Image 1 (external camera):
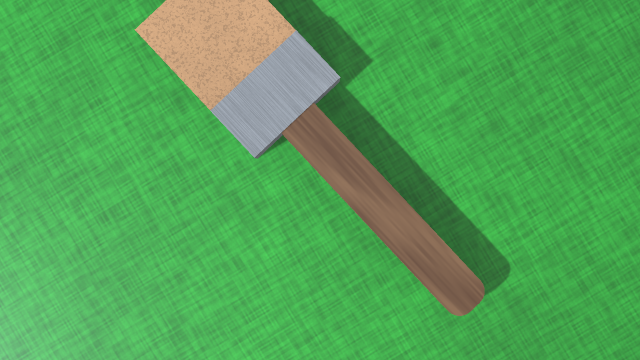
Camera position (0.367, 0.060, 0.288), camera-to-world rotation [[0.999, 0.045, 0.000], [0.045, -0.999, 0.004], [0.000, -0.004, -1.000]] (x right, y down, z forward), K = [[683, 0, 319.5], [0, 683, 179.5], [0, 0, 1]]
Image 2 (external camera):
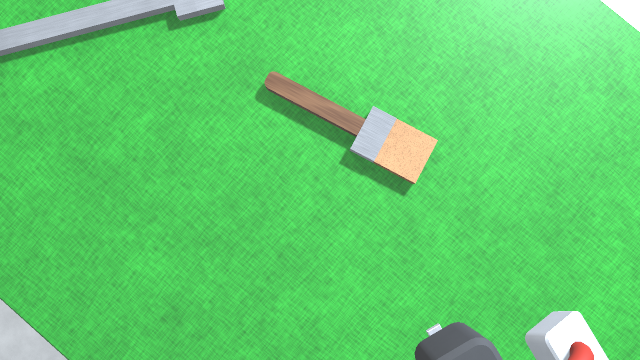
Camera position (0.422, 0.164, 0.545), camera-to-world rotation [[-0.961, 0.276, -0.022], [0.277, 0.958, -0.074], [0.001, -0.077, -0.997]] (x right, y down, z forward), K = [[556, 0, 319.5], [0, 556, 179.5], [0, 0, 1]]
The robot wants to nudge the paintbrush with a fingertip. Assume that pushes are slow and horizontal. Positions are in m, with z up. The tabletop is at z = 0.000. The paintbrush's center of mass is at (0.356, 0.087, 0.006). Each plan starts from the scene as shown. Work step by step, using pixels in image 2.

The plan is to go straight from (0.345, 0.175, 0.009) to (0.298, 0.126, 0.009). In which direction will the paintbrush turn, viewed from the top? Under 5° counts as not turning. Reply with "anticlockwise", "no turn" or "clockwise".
Center of mass: (362, 128)
Path: (399, 211) to (431, 150)
Looking along the push, its line passes 0.069 m right of the center of mass.
Pushing on the right turns it counterclockwise.
Answer: anticlockwise

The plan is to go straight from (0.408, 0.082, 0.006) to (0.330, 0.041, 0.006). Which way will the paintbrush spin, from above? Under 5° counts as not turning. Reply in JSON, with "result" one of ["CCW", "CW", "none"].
Center of mass: (362, 128)
Path: (310, 139) to (374, 77)
Looking along the push, its line passes 0.028 m left of the center of mass.
Pushing on the left turns it clockwise.
Answer: {"result": "CW"}

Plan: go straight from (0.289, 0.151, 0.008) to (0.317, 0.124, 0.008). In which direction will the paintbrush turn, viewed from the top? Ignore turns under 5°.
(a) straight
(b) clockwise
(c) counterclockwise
Center of mass: (362, 128)
Path: (447, 172) to (412, 153)
Looking along the push, its line passes 0.001 m right of the center of mass.
That leaves almost no lever to turn it.
Answer: a
